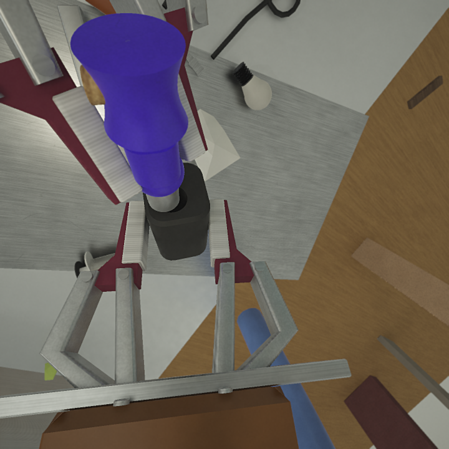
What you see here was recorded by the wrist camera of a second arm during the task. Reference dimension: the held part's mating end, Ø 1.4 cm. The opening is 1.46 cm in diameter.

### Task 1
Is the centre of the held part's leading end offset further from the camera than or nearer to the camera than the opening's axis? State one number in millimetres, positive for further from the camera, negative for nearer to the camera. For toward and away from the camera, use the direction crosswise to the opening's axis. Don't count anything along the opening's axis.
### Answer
-0.6
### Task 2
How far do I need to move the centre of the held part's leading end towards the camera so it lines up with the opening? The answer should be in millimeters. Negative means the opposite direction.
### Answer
-0.6
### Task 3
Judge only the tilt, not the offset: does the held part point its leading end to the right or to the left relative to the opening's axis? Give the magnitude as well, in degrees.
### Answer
0°
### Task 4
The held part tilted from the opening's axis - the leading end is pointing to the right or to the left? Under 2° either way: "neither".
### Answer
neither
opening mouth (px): [171, 198]
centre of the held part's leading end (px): [164, 199]
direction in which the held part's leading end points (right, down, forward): [-0.10, 0.45, 0.89]
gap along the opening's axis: 1.3 mm
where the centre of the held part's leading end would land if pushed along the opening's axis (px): [164, 200]
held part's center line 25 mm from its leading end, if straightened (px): [156, 162]
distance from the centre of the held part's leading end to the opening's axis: 3.3 mm
